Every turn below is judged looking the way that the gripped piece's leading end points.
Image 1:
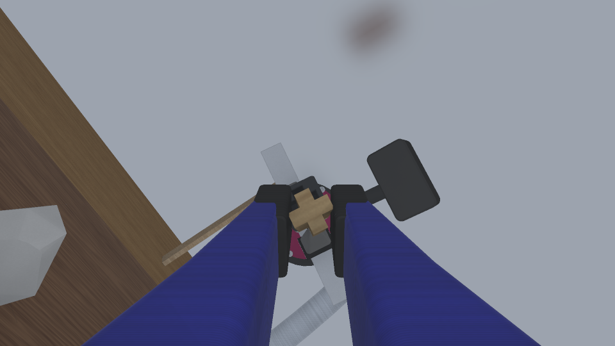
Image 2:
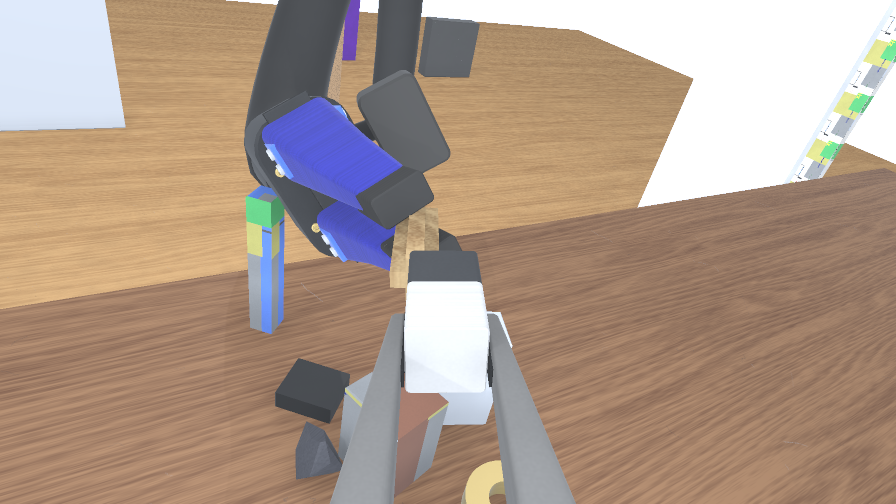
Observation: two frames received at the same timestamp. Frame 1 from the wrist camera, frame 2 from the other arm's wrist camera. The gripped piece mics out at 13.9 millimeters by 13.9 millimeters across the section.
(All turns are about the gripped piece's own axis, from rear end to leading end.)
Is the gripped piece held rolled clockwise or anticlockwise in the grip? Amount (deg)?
Anticlockwise, 27 degrees
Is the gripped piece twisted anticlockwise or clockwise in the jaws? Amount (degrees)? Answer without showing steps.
Anticlockwise, 27 degrees
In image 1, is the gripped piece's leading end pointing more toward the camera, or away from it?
Away
